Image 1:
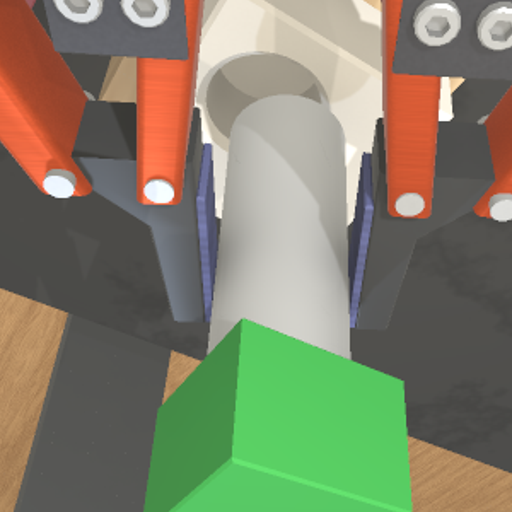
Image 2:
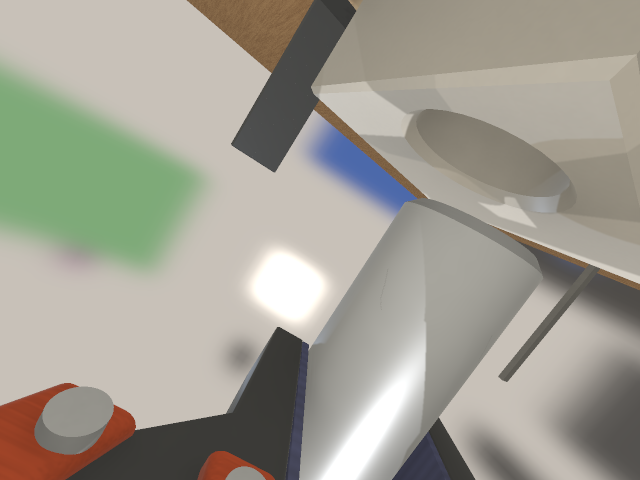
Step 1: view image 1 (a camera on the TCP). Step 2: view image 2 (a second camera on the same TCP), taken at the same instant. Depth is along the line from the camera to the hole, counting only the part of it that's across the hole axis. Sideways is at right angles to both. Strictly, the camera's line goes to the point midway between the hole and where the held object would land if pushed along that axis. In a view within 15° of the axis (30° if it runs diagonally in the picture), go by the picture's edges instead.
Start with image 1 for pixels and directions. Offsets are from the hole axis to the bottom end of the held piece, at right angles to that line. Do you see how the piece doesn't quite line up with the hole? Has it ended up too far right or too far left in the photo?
It's ended up too far right.
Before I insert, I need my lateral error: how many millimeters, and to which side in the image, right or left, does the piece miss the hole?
6.1 mm, right
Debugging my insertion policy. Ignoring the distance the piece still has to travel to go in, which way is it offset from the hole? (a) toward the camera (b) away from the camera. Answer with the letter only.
a
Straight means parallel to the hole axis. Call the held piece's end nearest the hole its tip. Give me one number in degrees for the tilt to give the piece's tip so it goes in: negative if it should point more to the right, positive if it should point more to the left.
-2°
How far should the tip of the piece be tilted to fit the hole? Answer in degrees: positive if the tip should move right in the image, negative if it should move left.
+2°
